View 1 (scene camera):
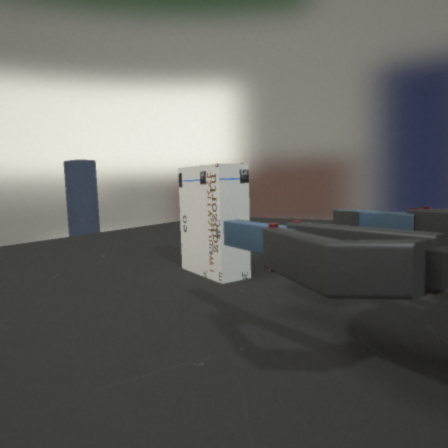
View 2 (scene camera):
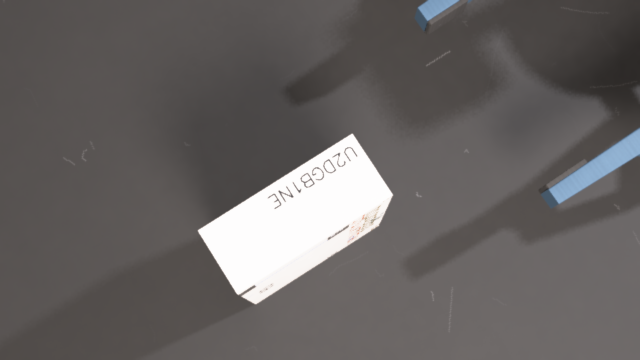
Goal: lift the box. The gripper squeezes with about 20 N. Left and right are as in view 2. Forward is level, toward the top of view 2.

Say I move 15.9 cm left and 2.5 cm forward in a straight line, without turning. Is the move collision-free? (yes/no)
no
